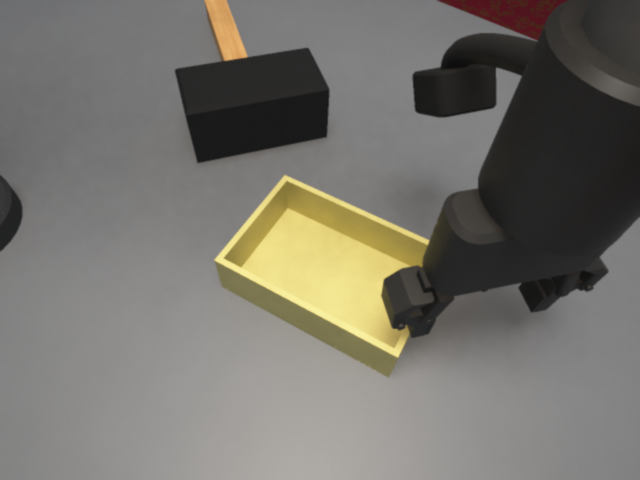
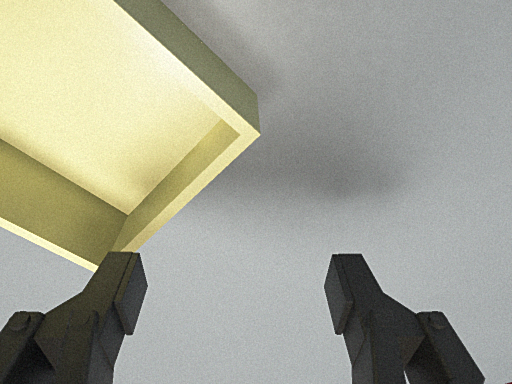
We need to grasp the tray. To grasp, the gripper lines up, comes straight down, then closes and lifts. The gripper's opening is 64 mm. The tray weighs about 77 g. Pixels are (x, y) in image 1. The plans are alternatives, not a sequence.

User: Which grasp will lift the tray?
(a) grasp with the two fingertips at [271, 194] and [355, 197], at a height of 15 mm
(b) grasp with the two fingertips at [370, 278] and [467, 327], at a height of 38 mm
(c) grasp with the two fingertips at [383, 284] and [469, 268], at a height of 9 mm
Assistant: (c)

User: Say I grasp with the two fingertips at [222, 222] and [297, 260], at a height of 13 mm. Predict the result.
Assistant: It's held firmly, and lifts cleanly.

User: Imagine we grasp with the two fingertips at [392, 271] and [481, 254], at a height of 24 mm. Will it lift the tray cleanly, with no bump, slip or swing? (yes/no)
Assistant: yes
